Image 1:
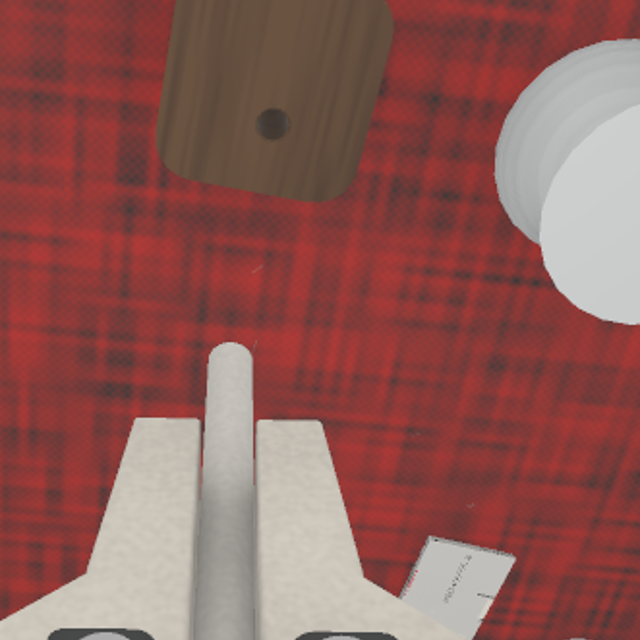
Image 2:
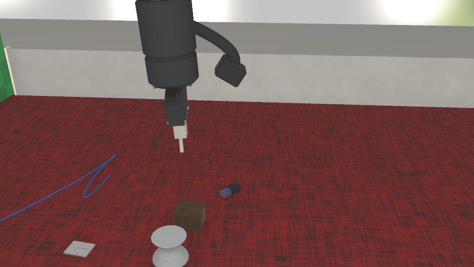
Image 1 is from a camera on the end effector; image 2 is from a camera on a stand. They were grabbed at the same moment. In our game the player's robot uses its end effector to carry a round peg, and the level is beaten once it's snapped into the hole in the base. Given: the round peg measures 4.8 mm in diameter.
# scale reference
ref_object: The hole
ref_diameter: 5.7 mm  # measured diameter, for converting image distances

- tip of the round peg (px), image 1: [230, 361]
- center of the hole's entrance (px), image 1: [273, 125]
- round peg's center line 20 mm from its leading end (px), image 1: [227, 474]
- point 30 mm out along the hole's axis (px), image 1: [278, 184]
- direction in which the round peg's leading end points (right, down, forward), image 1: [0.00, -0.56, 0.83]
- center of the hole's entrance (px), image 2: [184, 209]
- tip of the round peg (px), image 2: [181, 151]
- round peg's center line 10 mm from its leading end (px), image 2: [181, 144]
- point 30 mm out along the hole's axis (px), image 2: [182, 191]
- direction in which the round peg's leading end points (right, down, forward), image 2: [0.04, 0.90, 0.43]
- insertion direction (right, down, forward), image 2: [0.00, 0.90, 0.44]
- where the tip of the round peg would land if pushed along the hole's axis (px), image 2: [185, 206]
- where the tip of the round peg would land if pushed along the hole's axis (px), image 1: [234, 118]
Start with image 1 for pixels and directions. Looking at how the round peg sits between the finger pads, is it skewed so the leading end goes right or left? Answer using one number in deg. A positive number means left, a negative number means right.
0
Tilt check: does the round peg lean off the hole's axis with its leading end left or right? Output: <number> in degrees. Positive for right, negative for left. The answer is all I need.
0
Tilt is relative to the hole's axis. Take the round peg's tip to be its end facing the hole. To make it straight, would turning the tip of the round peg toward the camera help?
No
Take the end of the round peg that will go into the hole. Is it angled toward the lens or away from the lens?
Toward the lens
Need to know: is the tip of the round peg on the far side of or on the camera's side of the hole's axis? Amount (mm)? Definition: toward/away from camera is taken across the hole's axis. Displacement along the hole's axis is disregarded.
camera's side, 1.5 mm
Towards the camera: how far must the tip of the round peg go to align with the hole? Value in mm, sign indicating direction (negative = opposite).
-1.5
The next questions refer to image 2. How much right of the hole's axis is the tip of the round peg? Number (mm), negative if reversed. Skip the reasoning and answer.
2.0
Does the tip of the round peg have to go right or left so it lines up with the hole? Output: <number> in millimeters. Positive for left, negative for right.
2.0
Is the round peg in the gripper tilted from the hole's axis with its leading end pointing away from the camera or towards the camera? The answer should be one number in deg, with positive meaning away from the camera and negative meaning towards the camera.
0
